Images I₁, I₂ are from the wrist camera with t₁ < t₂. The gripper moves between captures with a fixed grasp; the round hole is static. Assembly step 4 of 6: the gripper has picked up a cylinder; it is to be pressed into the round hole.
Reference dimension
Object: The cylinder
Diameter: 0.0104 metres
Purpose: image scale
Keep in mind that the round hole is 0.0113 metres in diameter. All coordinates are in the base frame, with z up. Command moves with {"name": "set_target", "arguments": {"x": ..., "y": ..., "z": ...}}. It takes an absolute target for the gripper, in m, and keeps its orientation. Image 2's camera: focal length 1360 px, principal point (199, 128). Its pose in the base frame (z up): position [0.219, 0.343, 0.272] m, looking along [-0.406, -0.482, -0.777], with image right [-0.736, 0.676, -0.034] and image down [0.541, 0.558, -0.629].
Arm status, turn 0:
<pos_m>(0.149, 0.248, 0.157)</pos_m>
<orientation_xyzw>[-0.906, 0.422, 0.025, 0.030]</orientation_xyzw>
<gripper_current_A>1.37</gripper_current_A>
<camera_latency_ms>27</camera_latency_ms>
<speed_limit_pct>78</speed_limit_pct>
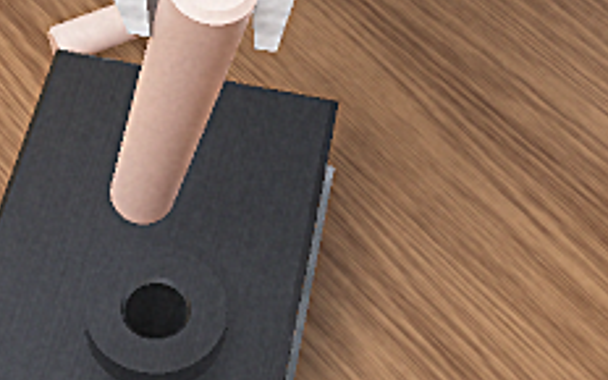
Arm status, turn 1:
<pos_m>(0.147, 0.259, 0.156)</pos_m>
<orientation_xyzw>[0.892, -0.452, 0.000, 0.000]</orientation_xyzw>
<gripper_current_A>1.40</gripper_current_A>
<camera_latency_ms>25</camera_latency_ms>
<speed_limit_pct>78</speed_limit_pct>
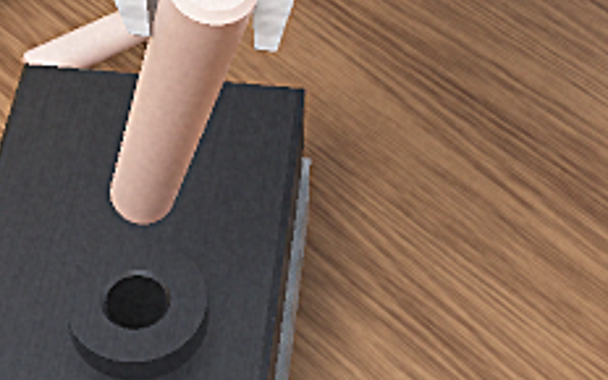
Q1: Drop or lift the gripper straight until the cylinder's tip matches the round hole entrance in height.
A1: {"name": "set_target", "arguments": {"x": 0.147, "y": 0.259, "z": 0.121}}
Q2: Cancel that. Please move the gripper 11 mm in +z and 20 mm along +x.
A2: {"name": "set_target", "arguments": {"x": 0.167, "y": 0.259, "z": 0.167}}
